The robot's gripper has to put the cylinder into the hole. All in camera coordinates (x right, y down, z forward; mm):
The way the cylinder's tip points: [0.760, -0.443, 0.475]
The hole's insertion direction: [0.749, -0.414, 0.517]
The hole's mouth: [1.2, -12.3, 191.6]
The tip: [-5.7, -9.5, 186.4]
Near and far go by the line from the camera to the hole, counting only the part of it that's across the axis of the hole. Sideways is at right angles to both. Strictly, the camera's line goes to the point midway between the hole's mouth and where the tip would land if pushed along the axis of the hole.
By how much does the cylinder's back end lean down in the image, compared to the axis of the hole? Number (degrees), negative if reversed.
1.3
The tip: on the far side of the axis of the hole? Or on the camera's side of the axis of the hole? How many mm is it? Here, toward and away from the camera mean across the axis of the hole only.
Camera's side, 1 mm
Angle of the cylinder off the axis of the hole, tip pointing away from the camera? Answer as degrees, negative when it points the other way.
-2.6
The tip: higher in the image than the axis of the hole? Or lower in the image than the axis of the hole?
Higher
